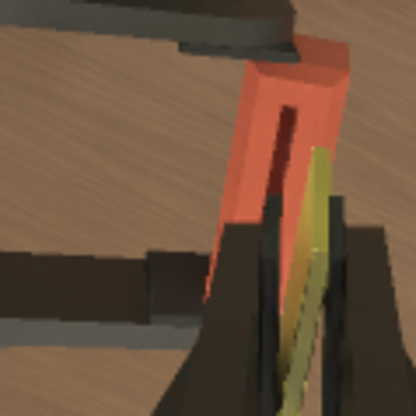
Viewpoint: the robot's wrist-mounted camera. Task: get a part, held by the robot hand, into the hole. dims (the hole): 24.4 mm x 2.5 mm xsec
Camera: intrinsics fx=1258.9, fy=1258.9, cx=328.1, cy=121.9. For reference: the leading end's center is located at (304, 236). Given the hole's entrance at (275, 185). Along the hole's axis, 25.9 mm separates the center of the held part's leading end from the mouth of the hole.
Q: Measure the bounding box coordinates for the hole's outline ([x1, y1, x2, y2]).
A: [252, 104, 299, 263]
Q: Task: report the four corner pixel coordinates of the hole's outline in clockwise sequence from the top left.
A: (282, 104), (299, 107), (269, 263), (252, 260)
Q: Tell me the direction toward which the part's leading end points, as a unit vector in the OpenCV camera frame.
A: [-0.01, -0.30, 0.95]
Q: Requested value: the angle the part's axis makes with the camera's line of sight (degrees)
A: 23 degrees
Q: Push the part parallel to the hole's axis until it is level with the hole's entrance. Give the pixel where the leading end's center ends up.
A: (306, 167)
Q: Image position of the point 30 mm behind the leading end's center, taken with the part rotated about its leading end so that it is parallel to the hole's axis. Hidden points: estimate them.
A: (300, 350)
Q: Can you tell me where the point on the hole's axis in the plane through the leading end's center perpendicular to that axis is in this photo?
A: (268, 257)
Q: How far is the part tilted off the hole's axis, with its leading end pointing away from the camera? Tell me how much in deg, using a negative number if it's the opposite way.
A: 0
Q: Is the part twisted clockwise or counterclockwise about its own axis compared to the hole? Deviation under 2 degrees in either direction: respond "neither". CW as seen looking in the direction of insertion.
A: neither
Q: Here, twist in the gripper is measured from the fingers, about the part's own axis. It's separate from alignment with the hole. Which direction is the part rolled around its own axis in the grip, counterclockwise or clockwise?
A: Clockwise
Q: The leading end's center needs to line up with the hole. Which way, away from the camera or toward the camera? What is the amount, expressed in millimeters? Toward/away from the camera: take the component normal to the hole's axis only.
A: Away, 3.1 mm
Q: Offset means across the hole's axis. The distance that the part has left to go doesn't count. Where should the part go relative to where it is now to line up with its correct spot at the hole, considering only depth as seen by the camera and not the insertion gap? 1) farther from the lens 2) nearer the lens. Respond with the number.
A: 1
